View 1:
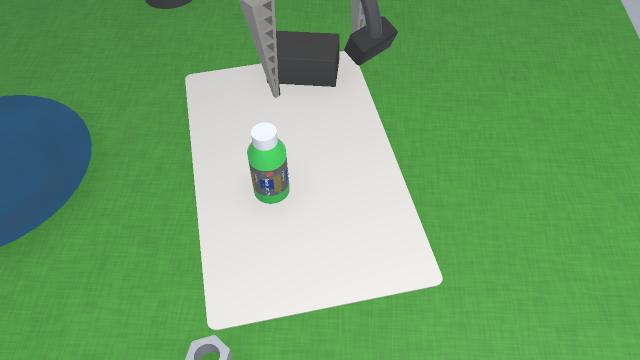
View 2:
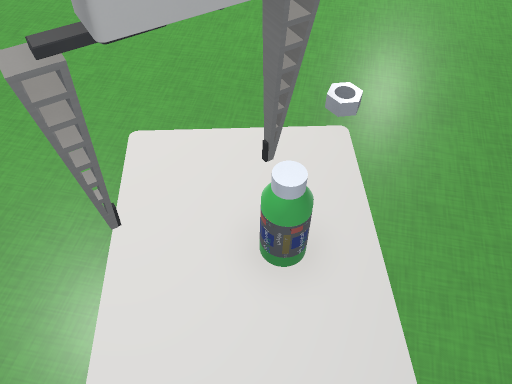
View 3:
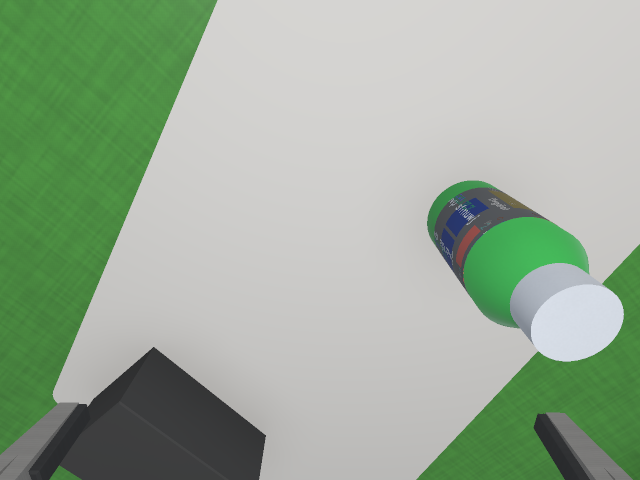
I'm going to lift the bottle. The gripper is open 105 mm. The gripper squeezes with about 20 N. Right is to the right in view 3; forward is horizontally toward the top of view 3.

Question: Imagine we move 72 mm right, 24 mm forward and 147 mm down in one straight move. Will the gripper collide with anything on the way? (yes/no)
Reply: yes
